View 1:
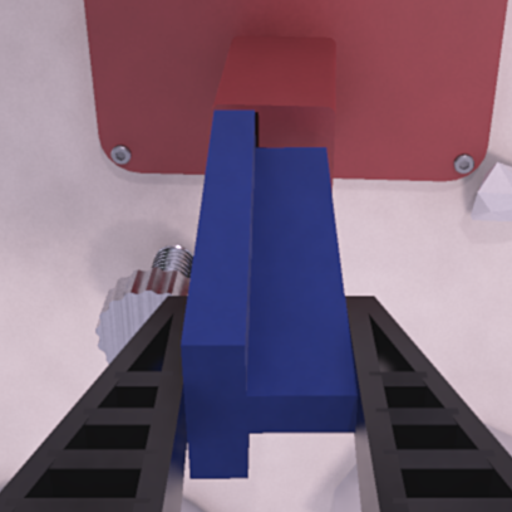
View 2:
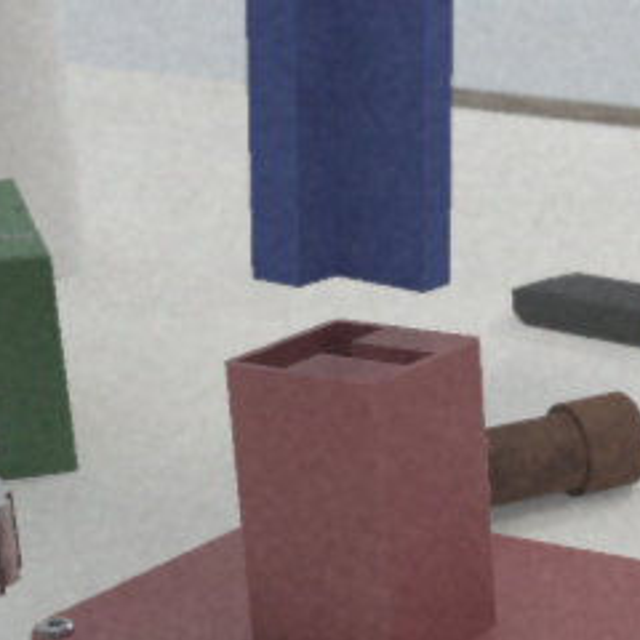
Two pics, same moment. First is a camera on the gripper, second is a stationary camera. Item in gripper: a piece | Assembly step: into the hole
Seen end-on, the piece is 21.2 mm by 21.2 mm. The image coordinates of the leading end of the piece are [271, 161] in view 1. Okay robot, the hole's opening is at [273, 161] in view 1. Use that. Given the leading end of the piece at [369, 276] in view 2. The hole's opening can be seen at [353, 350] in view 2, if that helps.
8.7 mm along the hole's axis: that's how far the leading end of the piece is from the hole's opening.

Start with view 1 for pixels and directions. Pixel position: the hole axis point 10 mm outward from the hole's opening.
[270, 184]
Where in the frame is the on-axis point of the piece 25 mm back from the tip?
[271, 223]
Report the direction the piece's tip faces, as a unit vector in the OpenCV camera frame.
[0.00, -0.51, 0.86]
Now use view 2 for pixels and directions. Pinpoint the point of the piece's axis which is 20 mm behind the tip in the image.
[368, 118]
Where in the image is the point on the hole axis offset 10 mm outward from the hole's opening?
[347, 273]
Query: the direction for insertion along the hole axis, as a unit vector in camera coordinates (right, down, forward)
[0.04, 0.92, 0.38]
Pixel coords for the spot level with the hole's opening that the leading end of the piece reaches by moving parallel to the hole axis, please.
[374, 341]
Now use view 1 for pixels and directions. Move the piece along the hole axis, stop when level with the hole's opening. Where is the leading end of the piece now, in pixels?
[273, 142]
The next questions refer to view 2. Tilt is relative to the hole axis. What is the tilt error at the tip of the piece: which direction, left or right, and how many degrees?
Left, 4.0°
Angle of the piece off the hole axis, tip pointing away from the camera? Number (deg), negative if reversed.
0.7
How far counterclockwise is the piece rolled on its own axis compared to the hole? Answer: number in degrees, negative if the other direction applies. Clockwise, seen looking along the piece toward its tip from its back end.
0.4
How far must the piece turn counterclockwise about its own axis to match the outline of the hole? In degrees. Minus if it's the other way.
-0.4
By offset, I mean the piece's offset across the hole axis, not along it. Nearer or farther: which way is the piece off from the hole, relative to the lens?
Farther
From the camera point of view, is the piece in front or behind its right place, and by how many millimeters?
Behind, 3.3 mm
